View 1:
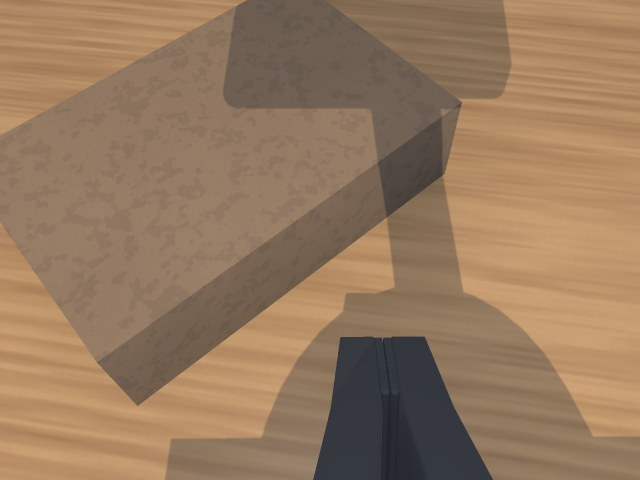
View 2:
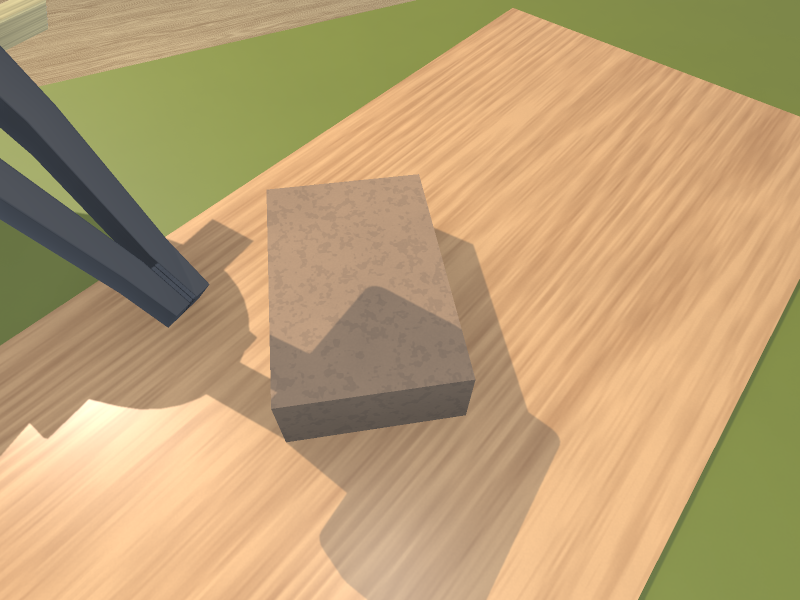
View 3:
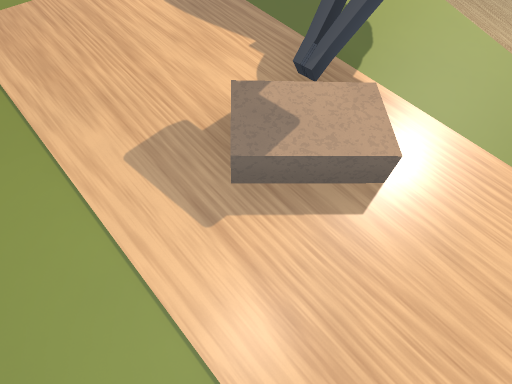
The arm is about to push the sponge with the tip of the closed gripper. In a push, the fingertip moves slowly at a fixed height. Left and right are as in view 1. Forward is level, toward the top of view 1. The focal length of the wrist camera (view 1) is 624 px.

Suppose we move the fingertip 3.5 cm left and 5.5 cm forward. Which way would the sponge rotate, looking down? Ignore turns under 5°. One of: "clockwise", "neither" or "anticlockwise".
neither

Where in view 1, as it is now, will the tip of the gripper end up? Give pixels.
(239, 182)

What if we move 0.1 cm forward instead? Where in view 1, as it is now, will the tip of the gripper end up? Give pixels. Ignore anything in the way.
(381, 379)
